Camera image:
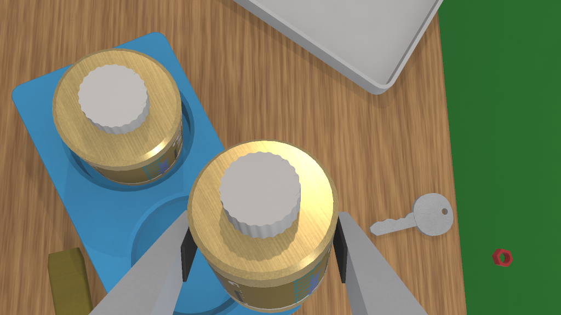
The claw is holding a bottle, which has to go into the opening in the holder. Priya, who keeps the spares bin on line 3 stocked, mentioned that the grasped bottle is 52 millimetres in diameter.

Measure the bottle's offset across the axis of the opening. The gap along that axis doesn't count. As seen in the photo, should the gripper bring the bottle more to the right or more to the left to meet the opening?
It should bring it more to the left.

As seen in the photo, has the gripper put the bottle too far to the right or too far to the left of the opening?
It has put it too far to the right.

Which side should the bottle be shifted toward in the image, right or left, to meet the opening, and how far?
Left, 35 mm

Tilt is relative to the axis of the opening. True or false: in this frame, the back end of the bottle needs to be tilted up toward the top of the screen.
False

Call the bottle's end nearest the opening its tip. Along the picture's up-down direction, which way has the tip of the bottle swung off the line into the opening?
Downward

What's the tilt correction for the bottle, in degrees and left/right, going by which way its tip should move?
12.2° left

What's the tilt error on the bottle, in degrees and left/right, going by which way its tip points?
12.2° right
